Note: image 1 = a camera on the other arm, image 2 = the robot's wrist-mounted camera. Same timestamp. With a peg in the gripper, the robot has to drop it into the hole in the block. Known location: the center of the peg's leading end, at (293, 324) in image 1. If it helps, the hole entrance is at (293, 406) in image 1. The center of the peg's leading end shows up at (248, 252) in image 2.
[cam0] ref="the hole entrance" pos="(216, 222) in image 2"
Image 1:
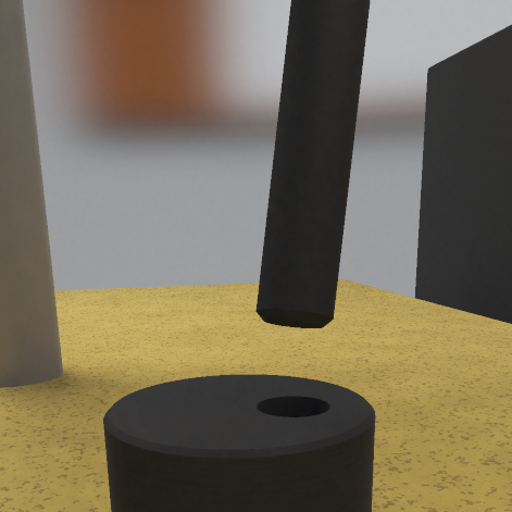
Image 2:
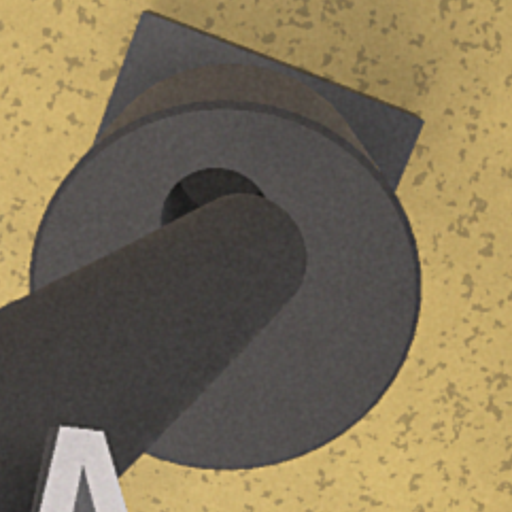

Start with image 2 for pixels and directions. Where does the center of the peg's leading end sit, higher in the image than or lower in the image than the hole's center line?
Higher

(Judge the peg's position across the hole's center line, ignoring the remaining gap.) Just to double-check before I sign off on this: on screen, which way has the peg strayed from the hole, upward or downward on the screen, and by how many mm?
Upward, 1.0 mm

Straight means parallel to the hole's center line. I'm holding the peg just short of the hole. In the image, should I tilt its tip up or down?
Up

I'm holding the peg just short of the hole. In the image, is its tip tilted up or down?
Down

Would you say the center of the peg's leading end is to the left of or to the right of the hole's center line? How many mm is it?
5.3 mm right

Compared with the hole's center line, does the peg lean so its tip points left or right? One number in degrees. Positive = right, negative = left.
16.6

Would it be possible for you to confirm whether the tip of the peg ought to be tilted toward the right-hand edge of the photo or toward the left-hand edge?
It ought to be tilted toward the left-hand edge.
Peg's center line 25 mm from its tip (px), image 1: (305, 216)
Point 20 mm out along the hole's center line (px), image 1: (293, 326)
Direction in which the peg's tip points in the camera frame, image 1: [-0.11, 0.99, 0.02]
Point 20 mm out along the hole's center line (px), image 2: (212, 256)
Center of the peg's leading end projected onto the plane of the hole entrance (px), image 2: (248, 216)
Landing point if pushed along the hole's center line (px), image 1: (293, 412)

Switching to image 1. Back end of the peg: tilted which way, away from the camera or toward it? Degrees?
Away from the camera, 15.8°

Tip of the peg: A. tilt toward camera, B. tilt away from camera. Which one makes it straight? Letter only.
B

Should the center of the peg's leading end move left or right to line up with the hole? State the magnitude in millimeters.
0.0 mm
